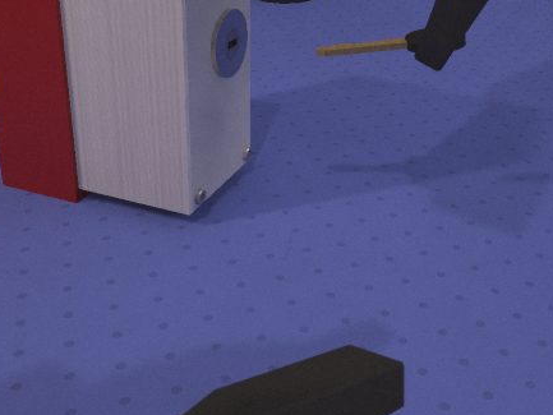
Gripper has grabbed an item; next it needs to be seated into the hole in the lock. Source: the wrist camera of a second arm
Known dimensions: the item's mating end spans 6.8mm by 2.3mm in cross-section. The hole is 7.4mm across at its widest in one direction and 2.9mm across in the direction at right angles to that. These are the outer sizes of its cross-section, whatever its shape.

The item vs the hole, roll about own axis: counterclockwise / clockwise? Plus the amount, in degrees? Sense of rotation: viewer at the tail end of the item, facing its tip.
Hard to tell from this view: somewhere between 7.0° clockwise and 25.0° counterclockwise. I'd look again from closer, or from another side.
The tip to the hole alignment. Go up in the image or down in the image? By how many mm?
down, 1.9 mm
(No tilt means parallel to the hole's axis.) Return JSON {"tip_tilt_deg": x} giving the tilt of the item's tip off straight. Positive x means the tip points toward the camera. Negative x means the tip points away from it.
{"tip_tilt_deg": 15.3}
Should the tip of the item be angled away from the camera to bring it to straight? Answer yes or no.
yes
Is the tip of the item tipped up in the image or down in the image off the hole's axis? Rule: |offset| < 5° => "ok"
down
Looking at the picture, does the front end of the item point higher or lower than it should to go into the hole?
lower
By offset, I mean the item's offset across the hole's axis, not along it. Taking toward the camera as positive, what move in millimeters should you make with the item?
-4.1 mm
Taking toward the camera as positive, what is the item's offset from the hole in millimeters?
4.1 mm
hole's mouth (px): [232, 43]
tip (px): [316, 51]
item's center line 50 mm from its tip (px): [455, 37]
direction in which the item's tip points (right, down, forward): [-0.99, 0.10, 0.05]
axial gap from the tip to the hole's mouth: 35.4 mm
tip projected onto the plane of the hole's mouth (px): [228, 38]
